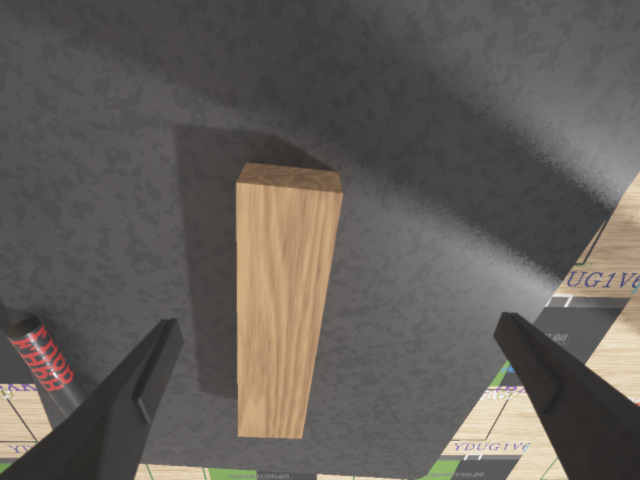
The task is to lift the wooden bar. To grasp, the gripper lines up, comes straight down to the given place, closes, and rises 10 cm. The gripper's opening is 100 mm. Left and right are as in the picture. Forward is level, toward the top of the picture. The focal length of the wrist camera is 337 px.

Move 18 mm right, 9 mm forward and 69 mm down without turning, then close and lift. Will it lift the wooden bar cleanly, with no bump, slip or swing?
No.

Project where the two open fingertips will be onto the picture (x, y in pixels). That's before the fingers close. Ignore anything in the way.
(262, 205) and (470, 203)
